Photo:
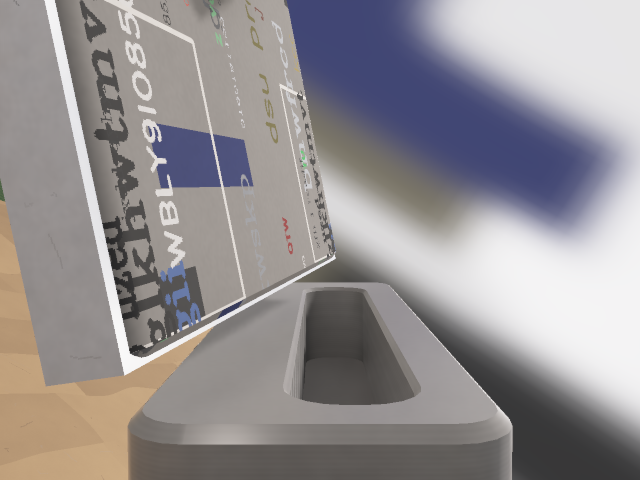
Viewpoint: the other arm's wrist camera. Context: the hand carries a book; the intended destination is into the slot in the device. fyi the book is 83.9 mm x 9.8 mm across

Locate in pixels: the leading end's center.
(252, 295)

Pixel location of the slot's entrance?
(340, 320)

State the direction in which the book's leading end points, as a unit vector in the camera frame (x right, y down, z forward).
[0.19, 0.98, 0.04]

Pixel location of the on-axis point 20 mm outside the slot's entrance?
(340, 200)

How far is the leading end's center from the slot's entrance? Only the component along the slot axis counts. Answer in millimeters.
5.6 mm

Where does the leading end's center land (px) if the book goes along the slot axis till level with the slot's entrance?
(252, 332)

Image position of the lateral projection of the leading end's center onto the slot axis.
(340, 287)

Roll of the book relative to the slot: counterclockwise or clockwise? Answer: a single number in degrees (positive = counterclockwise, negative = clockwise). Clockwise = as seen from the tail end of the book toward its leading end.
-14.0

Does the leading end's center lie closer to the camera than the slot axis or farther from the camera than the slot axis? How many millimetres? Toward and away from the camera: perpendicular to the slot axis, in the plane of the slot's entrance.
closer, 8.9 mm

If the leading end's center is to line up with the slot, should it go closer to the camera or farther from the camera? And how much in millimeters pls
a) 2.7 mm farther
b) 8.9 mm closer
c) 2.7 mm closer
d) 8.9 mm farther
d

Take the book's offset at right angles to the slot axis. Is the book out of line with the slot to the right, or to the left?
left

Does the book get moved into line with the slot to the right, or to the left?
right

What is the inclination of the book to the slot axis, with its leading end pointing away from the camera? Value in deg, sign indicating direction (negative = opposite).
-0.8

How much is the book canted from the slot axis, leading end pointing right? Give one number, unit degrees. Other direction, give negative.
11.1

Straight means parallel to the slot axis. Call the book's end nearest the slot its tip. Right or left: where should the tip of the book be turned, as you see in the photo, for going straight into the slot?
left

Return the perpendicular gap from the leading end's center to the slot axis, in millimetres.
16.4 mm
